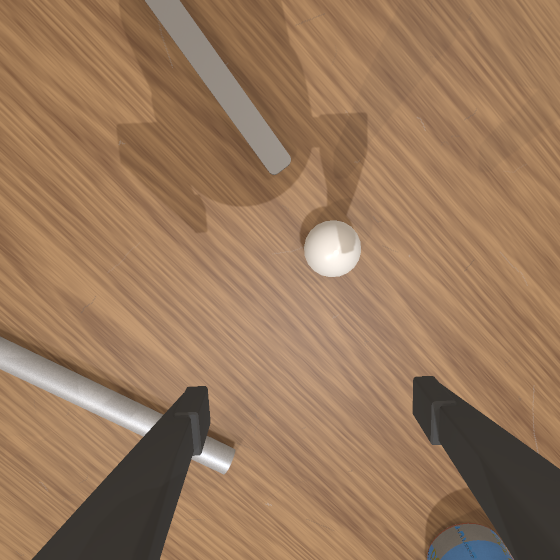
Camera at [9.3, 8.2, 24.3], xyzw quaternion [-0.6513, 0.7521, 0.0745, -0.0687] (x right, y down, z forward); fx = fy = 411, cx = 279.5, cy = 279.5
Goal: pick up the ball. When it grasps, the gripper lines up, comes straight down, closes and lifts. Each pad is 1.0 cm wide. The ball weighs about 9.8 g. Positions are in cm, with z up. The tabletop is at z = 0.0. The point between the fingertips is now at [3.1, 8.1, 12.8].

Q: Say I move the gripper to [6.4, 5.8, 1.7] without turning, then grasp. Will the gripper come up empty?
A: No

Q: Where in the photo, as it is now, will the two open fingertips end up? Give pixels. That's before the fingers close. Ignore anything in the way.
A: [272, 245] and [384, 240]

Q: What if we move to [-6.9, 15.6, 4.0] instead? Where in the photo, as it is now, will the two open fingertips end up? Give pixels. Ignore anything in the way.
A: [134, 505] and [243, 500]

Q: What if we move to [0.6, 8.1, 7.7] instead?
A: [238, 398] and [379, 392]

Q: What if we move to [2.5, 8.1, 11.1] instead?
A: [220, 397] and [398, 389]

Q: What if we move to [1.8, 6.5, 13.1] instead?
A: [268, 440] and [472, 431]
